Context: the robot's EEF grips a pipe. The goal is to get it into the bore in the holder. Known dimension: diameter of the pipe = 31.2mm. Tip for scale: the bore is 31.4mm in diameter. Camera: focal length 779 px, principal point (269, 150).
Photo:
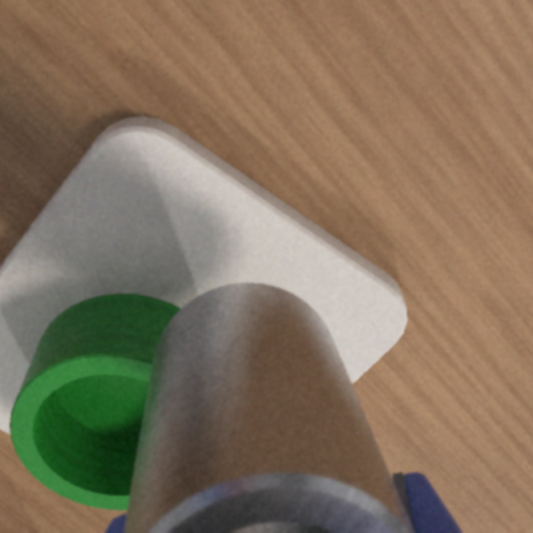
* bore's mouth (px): (114, 437)
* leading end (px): (246, 372)
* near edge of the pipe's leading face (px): (259, 283)
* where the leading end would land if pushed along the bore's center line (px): (247, 332)
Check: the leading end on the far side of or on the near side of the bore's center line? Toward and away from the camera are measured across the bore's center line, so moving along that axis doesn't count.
near side
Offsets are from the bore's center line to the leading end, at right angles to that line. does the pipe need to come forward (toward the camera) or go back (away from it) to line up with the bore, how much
back, 29.2 mm
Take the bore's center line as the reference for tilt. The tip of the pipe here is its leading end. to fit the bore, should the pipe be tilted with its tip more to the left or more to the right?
right
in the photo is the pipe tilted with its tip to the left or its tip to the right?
left
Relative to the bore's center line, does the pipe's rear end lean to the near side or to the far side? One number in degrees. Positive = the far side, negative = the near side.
-18
